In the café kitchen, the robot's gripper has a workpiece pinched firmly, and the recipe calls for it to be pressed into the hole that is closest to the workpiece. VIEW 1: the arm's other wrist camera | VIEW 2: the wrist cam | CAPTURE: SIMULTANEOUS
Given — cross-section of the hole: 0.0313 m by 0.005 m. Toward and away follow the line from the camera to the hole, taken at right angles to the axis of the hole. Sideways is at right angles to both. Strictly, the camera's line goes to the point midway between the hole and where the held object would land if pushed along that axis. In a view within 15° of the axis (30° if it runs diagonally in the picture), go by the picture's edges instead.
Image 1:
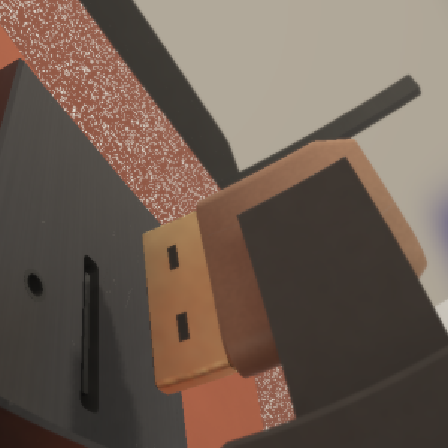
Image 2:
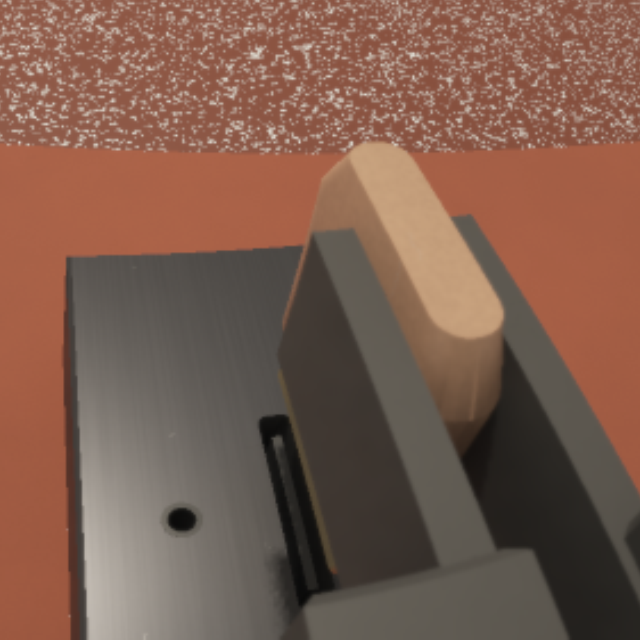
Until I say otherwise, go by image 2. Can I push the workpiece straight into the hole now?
Yes. It's lined up and straight, so push it straight in.
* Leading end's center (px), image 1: (154, 307)
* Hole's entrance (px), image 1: (90, 328)
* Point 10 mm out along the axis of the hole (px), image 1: (143, 310)
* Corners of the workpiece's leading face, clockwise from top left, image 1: (141, 231), (153, 244), (169, 397), (154, 388)
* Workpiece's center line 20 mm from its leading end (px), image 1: (272, 259)
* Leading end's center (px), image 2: (319, 463)
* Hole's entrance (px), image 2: (296, 506)
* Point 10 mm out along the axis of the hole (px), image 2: (315, 470)
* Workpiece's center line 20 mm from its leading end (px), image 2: (366, 365)
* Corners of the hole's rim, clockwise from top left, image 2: (256, 417), (289, 413), (339, 606), (300, 613)
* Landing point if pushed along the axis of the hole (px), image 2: (296, 507)
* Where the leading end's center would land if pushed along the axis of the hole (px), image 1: (90, 328)
